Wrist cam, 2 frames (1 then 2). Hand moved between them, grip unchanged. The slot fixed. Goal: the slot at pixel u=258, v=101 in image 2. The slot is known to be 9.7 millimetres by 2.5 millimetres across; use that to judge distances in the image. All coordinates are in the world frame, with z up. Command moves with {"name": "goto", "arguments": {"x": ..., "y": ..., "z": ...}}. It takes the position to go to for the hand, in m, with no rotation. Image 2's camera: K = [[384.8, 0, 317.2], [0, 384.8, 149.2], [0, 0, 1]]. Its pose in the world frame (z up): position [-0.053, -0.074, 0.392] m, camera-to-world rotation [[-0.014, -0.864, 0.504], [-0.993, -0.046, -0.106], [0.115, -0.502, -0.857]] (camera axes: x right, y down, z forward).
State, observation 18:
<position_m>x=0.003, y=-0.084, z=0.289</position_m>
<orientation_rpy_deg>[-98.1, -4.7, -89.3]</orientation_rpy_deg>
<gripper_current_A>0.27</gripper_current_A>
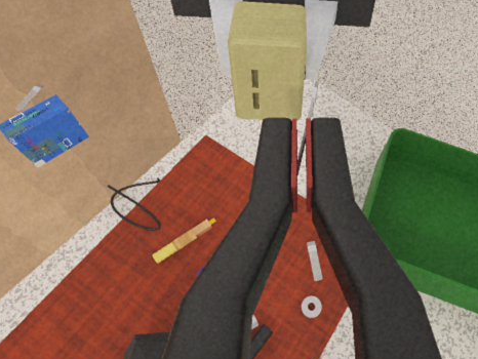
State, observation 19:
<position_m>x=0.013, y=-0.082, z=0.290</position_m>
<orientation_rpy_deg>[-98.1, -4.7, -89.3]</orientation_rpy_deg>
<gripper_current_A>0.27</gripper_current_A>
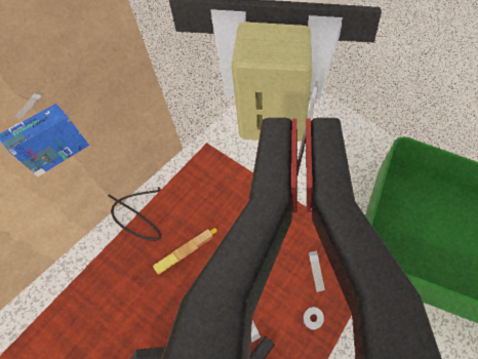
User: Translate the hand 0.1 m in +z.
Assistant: {"name": "goto", "arguments": {"x": 0.013, "y": -0.082, "z": 0.390}}
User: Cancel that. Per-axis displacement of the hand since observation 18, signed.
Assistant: x=0.010, y=0.002, z=0.001
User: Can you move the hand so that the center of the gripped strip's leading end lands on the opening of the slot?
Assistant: {"name": "goto", "arguments": {"x": 0.017, "y": -0.061, "z": 0.276}}
